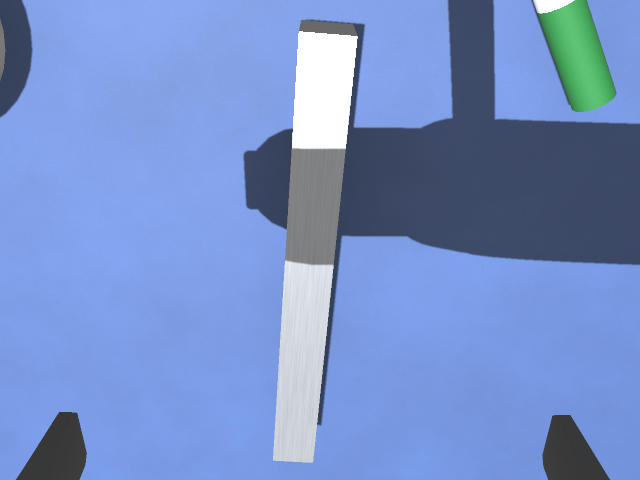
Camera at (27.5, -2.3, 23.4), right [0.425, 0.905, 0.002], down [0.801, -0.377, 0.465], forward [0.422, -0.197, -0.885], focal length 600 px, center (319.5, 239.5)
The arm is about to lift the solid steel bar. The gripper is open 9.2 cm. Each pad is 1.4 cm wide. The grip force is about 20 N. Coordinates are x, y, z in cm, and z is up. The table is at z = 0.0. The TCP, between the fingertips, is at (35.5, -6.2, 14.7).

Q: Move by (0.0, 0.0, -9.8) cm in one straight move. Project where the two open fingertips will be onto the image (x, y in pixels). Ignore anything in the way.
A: (182, 218) and (451, 220)

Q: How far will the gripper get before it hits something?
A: All the way

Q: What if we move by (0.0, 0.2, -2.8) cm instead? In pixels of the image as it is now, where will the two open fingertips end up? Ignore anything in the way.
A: (128, 344) and (514, 346)

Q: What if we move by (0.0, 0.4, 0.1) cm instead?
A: (96, 430) and (566, 433)

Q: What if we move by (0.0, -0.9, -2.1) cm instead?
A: (83, 377) and (480, 379)

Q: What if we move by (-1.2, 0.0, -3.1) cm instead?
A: (98, 302) and (490, 304)

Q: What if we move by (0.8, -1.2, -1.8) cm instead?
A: (87, 415) and (480, 417)

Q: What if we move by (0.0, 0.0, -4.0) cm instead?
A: (136, 317) and (495, 319)
